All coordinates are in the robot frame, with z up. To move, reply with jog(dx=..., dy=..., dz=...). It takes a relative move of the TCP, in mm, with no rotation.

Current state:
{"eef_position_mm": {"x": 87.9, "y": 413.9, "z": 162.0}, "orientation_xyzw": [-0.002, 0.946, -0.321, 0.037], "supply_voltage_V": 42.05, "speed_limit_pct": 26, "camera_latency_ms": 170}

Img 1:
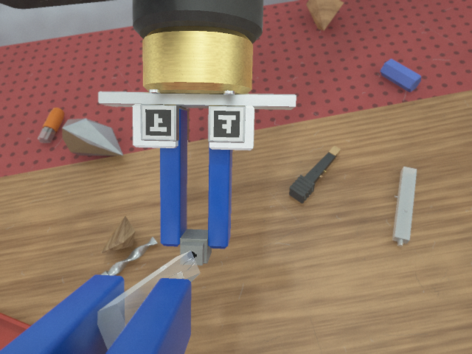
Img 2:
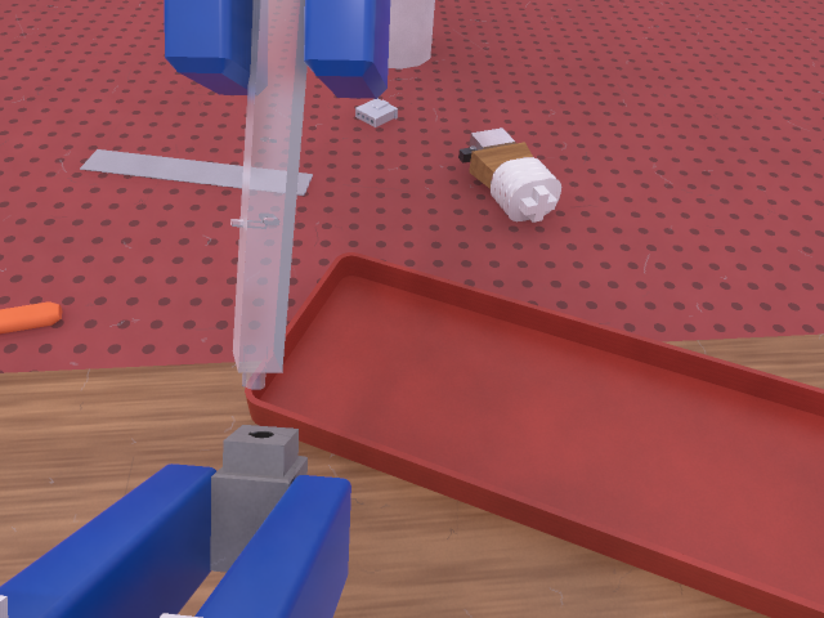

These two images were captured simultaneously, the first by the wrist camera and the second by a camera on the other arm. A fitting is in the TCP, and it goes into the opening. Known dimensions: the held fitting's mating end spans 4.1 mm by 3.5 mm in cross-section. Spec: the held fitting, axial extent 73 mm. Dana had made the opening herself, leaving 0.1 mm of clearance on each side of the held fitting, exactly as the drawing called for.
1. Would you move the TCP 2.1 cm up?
jog(dx=0.0, dy=0.0, dz=21.0)
